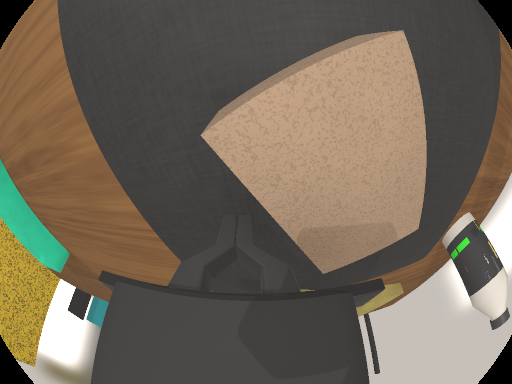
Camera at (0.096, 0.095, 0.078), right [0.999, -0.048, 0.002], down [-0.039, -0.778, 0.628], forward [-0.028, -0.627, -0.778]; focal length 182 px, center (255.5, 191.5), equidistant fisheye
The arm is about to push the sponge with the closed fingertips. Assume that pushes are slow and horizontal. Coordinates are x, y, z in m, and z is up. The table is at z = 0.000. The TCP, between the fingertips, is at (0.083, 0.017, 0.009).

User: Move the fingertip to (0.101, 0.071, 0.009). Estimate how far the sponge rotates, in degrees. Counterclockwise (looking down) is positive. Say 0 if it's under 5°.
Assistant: -25

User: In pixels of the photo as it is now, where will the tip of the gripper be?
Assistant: (269, 131)
